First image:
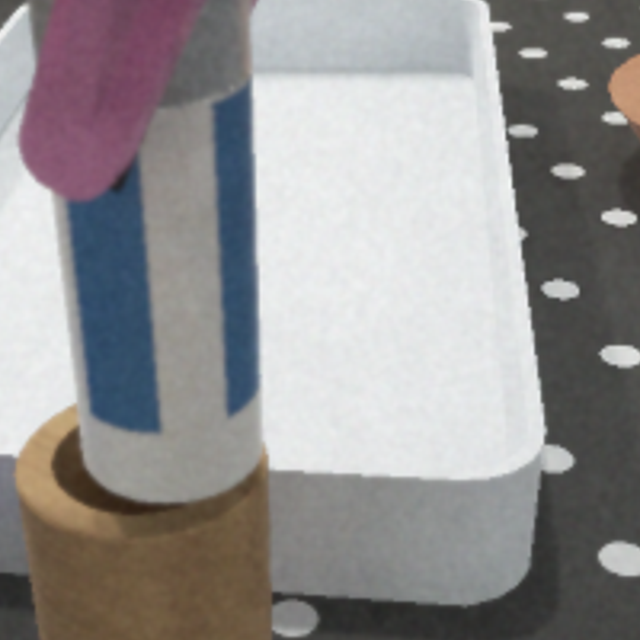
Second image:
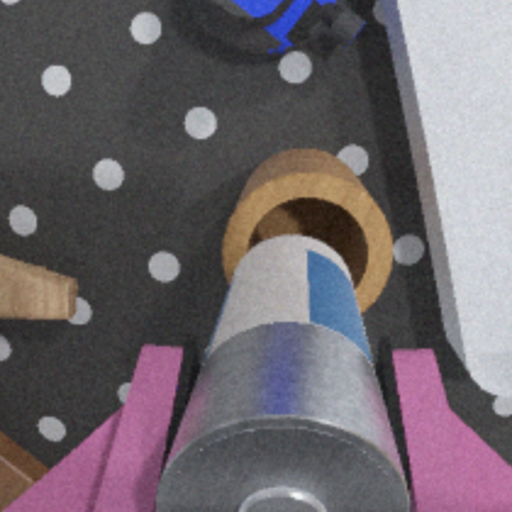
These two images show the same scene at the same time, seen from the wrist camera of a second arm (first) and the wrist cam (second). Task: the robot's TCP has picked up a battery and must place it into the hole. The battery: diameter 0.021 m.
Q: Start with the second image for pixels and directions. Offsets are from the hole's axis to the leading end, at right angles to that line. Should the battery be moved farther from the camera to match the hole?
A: No

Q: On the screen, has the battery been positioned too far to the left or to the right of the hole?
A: It has been positioned too far to the left.

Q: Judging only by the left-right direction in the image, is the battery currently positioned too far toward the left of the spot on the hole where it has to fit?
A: Yes

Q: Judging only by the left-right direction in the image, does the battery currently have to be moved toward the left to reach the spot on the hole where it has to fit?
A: No
